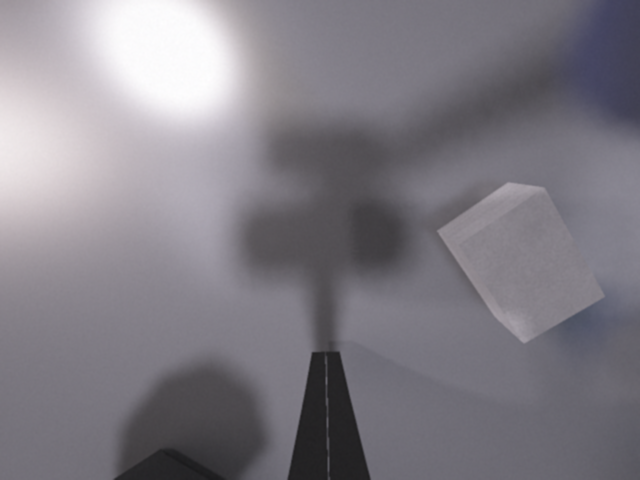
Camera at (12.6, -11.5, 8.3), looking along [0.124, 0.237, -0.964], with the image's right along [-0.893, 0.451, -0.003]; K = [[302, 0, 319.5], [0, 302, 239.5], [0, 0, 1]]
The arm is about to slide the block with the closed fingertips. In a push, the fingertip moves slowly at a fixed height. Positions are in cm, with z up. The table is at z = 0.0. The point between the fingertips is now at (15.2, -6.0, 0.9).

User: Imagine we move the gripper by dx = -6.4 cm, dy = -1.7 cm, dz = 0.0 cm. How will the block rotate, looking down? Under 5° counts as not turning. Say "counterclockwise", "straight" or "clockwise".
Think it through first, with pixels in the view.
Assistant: The push goes from (326, 374) to (525, 227).
In the view, it goes mostly right.
The center of mass is at (515, 261). Projected to the push's height, it's at (519, 263).
The push's line passes above the center of mass.
Pushing right, above the center of mass, turns it clockwise.
Answer: clockwise

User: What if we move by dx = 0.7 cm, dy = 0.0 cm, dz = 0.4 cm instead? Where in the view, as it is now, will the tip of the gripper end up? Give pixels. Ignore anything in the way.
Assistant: (303, 393)
